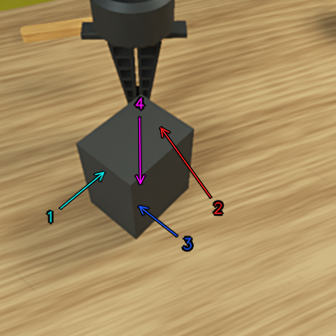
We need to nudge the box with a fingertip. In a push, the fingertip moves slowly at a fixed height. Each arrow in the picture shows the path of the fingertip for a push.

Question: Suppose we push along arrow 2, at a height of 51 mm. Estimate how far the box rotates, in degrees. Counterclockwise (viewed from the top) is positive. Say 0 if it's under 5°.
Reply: 50
